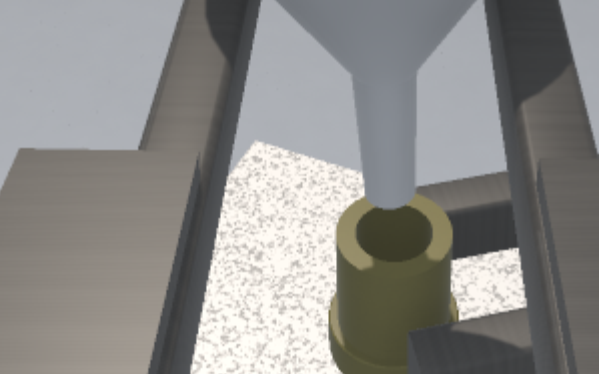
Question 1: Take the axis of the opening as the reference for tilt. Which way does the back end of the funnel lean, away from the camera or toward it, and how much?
Away from the camera, 2 degrees.
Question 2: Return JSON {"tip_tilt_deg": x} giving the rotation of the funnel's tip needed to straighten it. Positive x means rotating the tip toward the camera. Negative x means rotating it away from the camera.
{"tip_tilt_deg": -2}
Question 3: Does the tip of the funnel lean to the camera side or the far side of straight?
It leans to the camera side, by 2°.
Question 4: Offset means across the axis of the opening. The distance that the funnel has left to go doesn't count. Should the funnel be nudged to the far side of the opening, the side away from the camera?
No
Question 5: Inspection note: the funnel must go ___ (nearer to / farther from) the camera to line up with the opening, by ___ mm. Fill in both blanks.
Nearer to, 2 mm
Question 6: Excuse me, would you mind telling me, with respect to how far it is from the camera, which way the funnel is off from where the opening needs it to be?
Too far from the camera
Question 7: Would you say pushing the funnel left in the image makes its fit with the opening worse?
Yes
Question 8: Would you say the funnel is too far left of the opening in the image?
Yes
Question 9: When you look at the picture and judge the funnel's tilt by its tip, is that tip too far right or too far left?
The tip is too far right.
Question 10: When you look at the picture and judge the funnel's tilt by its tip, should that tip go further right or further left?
The tip should go further left.
